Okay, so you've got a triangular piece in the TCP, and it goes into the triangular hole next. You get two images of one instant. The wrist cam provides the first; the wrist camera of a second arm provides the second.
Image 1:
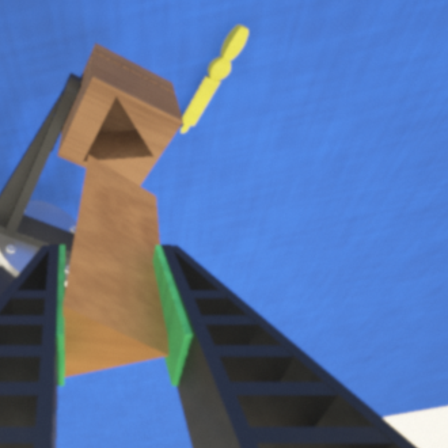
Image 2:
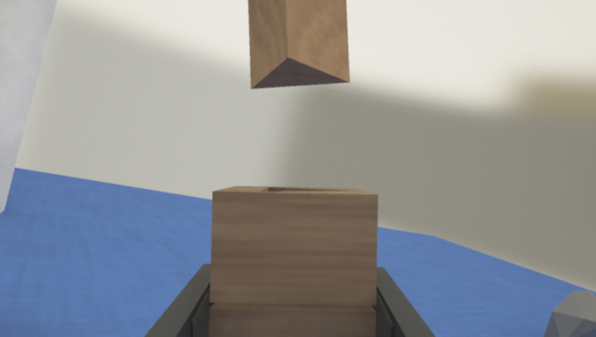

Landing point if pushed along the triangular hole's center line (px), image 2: (294, 190)
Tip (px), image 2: (296, 77)
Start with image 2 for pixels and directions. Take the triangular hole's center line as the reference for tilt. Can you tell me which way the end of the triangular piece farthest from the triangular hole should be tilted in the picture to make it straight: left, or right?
Right
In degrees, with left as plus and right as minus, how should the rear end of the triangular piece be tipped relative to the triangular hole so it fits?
-3°
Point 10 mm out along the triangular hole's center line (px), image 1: (117, 154)
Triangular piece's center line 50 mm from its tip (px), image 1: (101, 309)
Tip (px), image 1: (109, 193)
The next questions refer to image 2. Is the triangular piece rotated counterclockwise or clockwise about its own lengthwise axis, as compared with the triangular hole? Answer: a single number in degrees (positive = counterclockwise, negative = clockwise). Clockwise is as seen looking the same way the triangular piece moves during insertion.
23
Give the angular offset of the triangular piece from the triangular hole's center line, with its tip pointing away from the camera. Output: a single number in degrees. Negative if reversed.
-2
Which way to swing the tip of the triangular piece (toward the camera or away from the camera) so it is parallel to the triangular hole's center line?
Away
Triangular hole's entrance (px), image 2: (295, 189)
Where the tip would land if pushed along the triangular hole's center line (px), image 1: (110, 151)
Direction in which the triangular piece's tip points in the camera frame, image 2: [0.04, 1.00, -0.04]
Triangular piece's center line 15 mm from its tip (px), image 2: (294, 15)
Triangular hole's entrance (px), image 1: (117, 139)
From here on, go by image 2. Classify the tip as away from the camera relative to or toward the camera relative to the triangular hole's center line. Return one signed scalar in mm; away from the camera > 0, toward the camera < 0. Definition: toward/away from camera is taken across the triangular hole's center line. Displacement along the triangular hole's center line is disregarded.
-5.1
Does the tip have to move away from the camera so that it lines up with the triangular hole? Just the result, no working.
Yes
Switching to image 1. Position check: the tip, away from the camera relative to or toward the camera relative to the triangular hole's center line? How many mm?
Away, 4.3 mm
